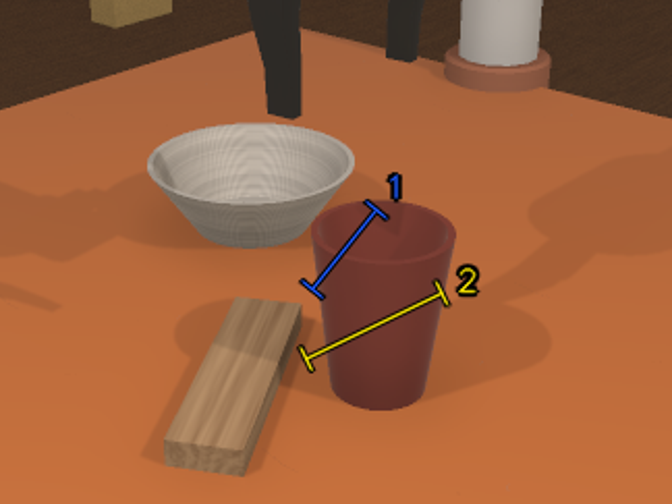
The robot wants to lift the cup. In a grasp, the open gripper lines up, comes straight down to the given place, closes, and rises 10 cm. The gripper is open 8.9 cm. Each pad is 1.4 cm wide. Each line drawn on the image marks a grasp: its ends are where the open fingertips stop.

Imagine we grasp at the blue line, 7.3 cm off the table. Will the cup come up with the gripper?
Yes
